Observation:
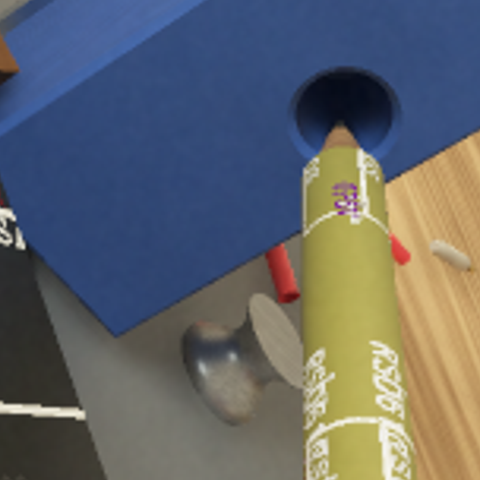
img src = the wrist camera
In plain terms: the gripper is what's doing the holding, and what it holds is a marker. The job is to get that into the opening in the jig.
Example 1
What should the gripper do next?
It's lined up and straight, so guide it straight in.
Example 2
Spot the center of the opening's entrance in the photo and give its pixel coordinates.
(344, 119)
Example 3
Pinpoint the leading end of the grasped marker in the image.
(339, 124)
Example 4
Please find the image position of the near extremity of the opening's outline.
(342, 74)
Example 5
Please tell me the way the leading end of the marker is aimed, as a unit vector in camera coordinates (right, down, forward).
[0.00, -0.58, 0.81]
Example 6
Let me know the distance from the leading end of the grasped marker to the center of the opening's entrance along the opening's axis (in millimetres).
0.2
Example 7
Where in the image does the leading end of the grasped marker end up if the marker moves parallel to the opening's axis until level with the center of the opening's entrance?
(339, 123)
